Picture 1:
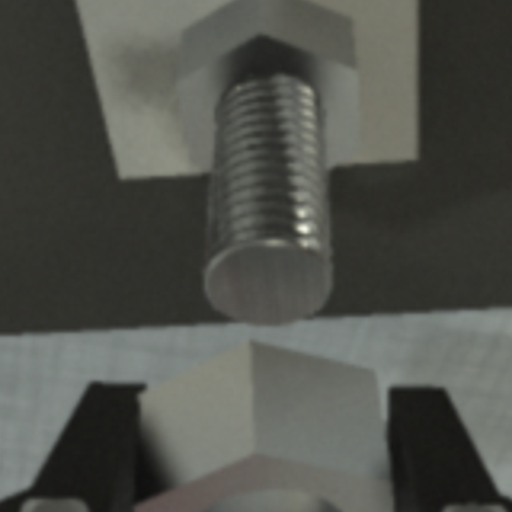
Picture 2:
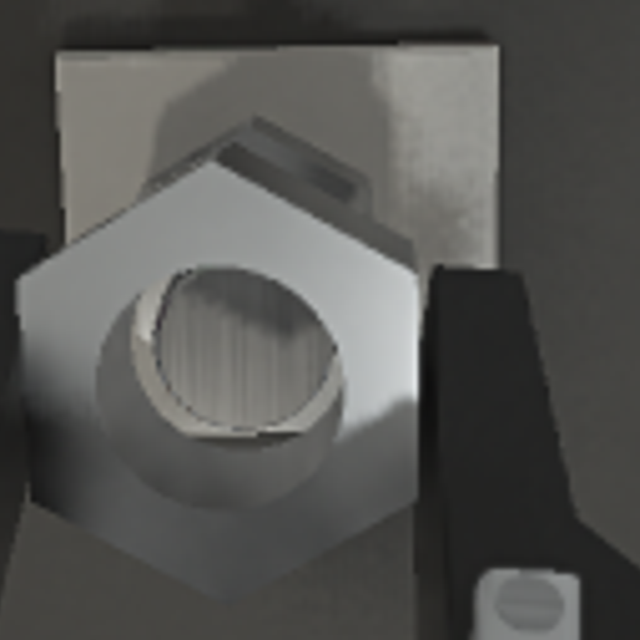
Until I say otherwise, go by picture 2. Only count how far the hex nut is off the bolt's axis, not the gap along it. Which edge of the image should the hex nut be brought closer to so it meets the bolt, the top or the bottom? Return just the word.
bottom
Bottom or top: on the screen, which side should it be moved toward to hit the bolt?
bottom
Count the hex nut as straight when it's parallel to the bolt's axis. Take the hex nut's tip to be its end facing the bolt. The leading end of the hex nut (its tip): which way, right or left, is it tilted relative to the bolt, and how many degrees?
Right, 3°
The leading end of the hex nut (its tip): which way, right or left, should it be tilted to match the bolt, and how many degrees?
Left, 3°
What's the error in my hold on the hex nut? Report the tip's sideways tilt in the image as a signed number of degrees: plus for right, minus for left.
3°
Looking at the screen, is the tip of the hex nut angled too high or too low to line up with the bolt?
Too low
